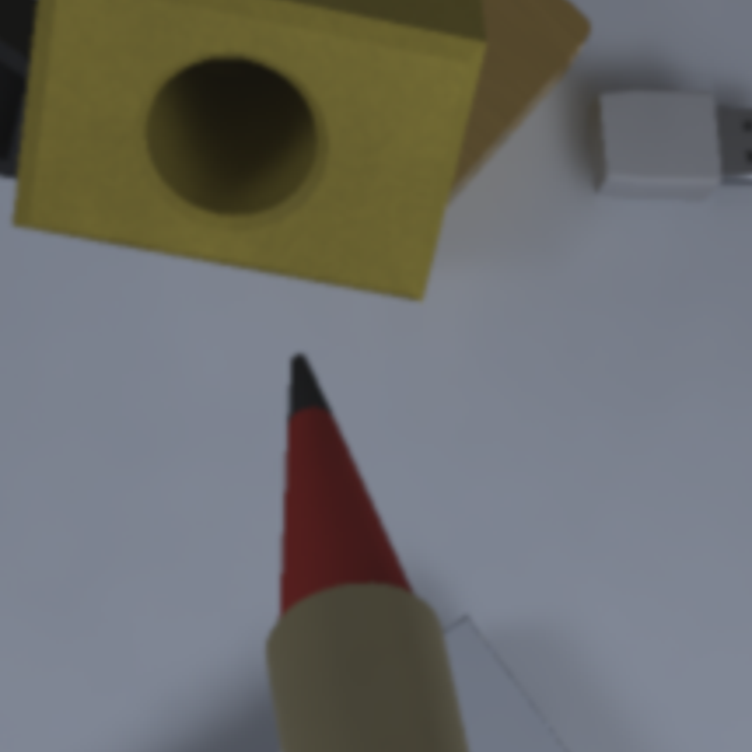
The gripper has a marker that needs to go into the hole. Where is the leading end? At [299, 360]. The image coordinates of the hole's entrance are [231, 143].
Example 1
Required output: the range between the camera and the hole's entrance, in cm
22.7 cm
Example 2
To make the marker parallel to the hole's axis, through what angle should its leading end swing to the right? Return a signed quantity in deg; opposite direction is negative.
8
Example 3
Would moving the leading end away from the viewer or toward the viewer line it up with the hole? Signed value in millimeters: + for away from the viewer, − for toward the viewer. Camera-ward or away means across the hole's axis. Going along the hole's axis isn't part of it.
-4.6
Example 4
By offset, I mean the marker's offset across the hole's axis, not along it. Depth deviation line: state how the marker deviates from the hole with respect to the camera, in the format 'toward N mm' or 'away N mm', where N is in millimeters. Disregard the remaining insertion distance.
away 4.6 mm
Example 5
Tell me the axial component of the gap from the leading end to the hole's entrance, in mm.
25.7 mm
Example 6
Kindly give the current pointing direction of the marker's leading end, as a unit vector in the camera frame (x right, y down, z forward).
[-0.19, -0.81, 0.56]
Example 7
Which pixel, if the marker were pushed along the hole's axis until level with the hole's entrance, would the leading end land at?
[298, 196]
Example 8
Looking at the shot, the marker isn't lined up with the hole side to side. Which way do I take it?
Left
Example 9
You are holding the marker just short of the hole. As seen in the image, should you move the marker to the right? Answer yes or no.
No
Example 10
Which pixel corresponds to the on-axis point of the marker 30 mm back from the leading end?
[353, 643]
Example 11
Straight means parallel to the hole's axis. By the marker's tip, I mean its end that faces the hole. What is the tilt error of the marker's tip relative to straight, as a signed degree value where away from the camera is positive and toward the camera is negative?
-9°
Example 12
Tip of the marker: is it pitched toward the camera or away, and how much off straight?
Toward, 9°
